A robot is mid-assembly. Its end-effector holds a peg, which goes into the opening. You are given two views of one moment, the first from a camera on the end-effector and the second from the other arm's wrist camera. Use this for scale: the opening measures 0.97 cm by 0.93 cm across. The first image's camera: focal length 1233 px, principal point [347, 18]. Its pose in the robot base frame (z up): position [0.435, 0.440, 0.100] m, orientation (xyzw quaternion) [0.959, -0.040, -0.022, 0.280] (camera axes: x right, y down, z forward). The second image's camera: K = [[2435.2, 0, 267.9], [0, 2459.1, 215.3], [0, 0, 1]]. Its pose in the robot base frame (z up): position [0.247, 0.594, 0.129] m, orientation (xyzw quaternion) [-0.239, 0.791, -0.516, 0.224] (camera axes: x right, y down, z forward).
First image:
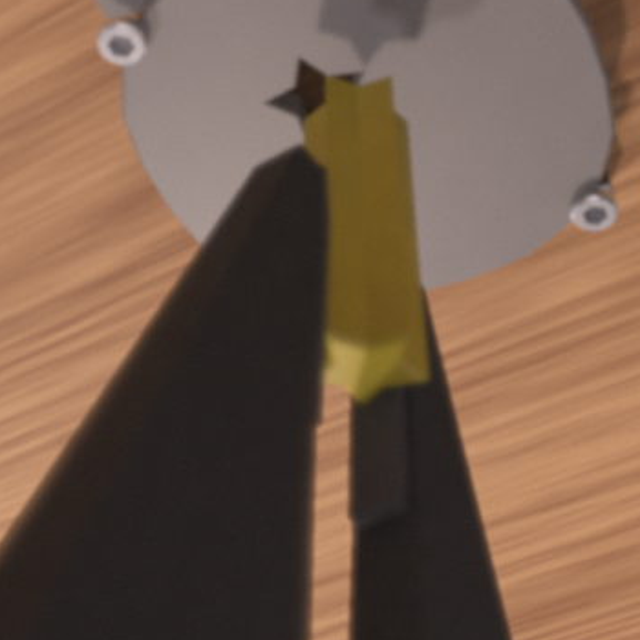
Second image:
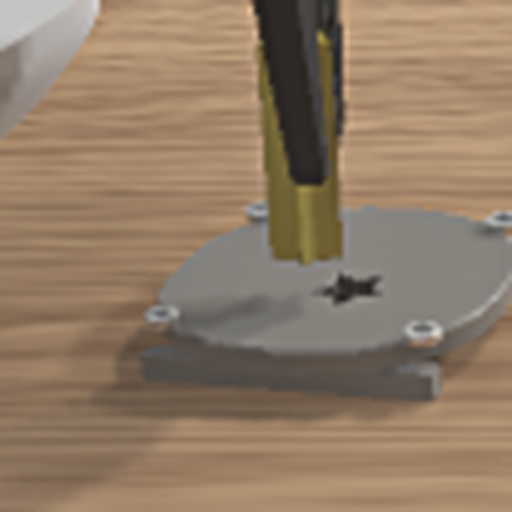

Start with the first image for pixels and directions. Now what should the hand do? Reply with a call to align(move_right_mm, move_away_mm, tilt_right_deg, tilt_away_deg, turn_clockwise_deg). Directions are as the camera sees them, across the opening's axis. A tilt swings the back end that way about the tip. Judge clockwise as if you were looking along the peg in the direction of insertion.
align(-3.3, 3.2, -2, -6, 12)
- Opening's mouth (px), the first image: [321, 100]
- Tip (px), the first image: [356, 105]
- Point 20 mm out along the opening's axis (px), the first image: [311, 249]
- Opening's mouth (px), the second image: [349, 288]
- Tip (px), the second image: [309, 256]
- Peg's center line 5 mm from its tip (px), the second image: [306, 218]
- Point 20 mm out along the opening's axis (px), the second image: [333, 139]
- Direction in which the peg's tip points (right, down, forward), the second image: [0.07, 0.96, 0.27]
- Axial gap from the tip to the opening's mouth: 4.9 mm
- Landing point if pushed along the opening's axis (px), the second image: [313, 292]
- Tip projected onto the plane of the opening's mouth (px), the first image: [357, 74]
